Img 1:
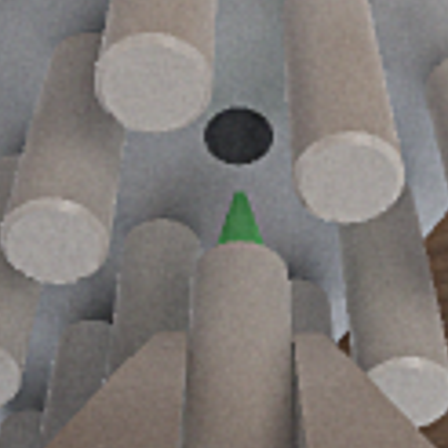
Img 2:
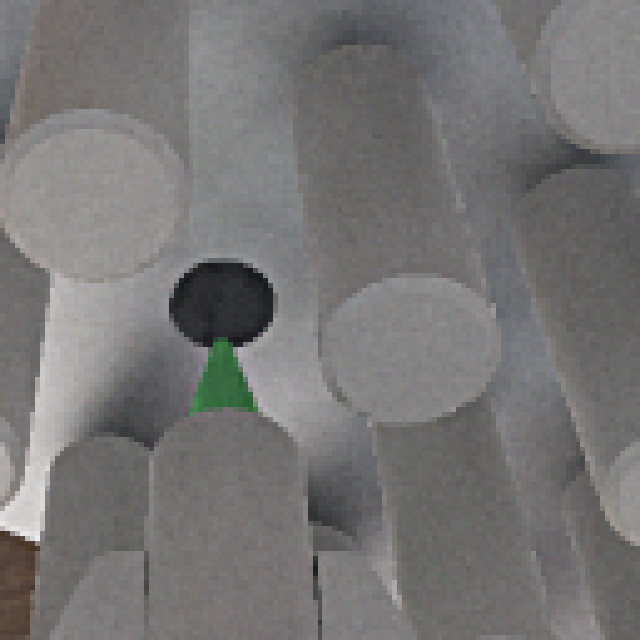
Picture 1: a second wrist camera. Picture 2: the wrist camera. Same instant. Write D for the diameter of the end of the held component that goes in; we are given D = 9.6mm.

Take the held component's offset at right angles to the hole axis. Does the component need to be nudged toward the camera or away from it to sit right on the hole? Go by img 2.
Away from it
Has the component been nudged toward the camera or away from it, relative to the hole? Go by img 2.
Toward it
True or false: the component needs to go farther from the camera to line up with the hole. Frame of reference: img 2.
True
